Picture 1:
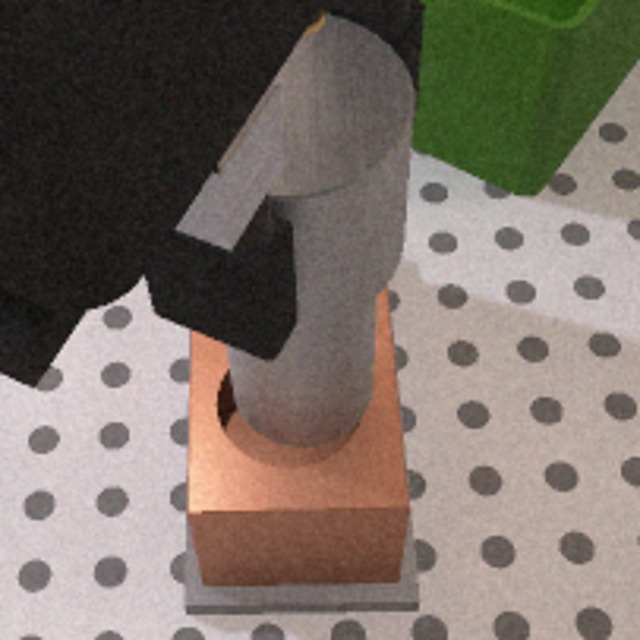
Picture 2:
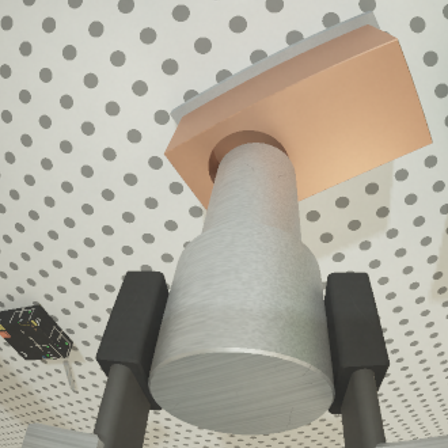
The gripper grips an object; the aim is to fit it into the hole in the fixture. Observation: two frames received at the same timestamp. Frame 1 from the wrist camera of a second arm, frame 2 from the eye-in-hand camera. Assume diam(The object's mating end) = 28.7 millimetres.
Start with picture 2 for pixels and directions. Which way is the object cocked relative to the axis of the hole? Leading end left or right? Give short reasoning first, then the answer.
Leading end at (256, 178)
50 mm back along its center line: (248, 275)
If it were straight, that would be at (255, 275)
The difference has a component of 7.1 px left
At about 3.89 px/mm, that's 7.1 / 3.89 = 1.8 mm
Its rear end leans asin(1.8 / 50) = 2° that way, so its leading end points right
Answer: Right

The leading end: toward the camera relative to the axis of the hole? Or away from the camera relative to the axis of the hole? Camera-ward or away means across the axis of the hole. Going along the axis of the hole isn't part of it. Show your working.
Picture 2: leading end at (256, 178), hole at (249, 168)
Picture 1: leading end at (302, 383), hole at (289, 401)
Let g be the gap along the axis, d the offset away from picture 2's camera, and s the offset to the right in picture 2
s ≈ 2.7 mm
In picture 2 it looks 3.7 mm out along the axis: 0.47 g + 0.88 d - 0.02 s = 3.7
In picture 1 it looks 3.6 mm out along the axis: 0.5 g - 0.45 d + 0.74 s = 3.6
Solving: g = 4.8 mm, d = 1.7 mm
Answer: Away
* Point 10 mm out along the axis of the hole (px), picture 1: (288, 377)
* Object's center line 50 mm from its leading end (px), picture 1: (294, 241)
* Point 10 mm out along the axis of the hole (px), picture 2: (248, 181)
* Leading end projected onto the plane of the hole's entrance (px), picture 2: (256, 172)
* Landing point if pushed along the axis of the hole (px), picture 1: (303, 395)
